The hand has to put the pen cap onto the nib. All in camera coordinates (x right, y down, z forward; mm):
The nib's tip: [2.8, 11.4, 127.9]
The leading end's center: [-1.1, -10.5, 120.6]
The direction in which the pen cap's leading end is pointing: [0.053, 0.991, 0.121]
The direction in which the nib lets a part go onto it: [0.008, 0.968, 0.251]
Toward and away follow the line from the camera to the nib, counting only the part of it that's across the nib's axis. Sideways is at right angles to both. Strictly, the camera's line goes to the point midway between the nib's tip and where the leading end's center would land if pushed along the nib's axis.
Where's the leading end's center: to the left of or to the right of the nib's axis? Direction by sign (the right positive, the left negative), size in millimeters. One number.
-3.6

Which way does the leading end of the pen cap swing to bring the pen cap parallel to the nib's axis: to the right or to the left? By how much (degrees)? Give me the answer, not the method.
left, 2.6 degrees

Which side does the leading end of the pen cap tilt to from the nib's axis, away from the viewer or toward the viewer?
toward
